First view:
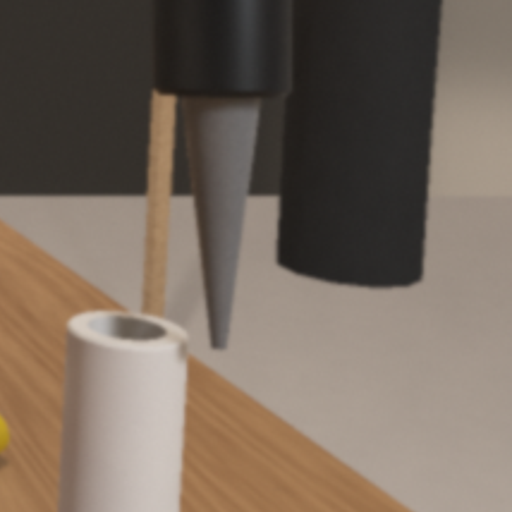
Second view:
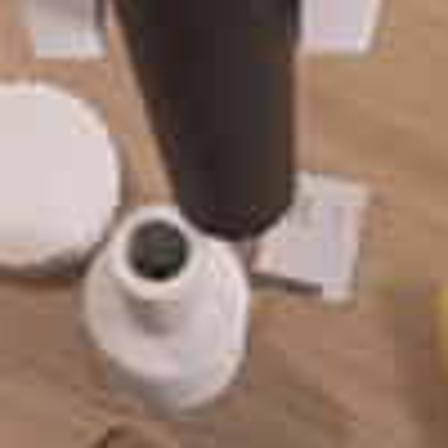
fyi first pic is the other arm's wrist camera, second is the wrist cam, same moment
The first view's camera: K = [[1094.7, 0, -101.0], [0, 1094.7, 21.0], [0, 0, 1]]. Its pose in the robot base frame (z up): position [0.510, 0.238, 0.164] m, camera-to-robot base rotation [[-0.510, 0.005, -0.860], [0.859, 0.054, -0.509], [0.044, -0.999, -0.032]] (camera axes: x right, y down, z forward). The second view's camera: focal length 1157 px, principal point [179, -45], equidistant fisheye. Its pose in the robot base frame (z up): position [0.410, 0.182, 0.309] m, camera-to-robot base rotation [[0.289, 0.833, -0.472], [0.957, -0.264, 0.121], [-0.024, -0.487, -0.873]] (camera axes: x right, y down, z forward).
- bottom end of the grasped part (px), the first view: [218, 347]
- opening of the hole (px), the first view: [127, 327]
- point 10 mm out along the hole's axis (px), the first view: [130, 258]
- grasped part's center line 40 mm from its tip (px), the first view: [220, 46]
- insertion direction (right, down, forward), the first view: [-0.04, 1.00, 0.03]
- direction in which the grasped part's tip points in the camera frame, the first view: [-0.02, 1.00, -0.04]
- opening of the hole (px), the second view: [157, 251]
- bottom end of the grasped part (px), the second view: [244, 249]
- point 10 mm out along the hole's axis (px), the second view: [154, 235]
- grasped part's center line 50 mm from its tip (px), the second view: [227, 140]
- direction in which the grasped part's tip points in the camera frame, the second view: [0.10, 0.51, 0.85]
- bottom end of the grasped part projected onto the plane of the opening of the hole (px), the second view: [244, 250]
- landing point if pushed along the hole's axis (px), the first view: [218, 356]
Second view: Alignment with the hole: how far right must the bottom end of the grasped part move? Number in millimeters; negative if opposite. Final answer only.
-15
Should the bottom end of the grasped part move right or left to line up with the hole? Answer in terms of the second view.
left
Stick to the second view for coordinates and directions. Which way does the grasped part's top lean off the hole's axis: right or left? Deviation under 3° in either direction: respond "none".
left
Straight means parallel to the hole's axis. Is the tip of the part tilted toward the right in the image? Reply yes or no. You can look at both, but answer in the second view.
yes
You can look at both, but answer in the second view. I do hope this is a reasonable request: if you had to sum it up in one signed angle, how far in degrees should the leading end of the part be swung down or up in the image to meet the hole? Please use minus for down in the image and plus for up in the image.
+1.8°
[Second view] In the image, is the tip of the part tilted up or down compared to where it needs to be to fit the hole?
down
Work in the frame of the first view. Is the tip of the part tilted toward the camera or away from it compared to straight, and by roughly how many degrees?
Toward the camera, 3.8°
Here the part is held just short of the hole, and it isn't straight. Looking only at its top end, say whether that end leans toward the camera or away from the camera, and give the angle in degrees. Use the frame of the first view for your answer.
Away from the camera, 3.8°
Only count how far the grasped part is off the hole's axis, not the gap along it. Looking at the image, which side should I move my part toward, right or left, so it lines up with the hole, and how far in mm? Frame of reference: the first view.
Left, 12 mm
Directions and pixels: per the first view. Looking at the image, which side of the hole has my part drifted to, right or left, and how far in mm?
Right, 12 mm
